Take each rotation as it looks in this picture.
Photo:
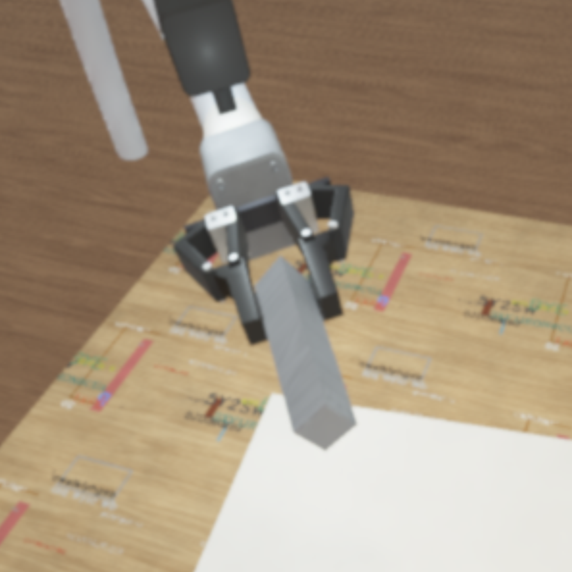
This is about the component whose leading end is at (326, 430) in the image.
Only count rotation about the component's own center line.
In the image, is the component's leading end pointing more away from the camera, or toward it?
toward
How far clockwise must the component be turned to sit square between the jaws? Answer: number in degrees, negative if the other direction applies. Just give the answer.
31
